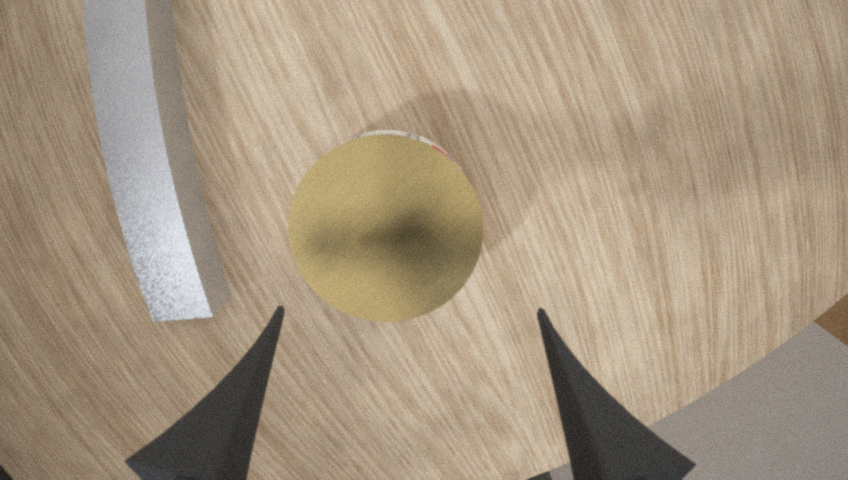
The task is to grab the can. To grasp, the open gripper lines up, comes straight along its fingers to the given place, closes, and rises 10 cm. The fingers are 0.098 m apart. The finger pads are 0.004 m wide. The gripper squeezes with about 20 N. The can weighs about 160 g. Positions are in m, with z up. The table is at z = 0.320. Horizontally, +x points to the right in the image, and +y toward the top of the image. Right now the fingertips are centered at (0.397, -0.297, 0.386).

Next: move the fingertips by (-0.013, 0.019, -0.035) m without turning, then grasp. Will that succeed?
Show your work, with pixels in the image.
Open fingertips: (274, 235) and (492, 237)
Their height above the table: 0.031 m
Way in: clear.
The fingers overlap it by 0.005 m from their tips.
Width at the pads: 0.084 m
Once gripped, the pads press on it head-on.
Weight: about 160 g
Center of mass: (386, 223)
The pads can hold that.
Answer: Yes.

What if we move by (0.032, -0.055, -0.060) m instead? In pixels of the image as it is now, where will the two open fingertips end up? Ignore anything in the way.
(381, 346) and (551, 344)

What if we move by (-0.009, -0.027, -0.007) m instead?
(277, 356) and (505, 360)
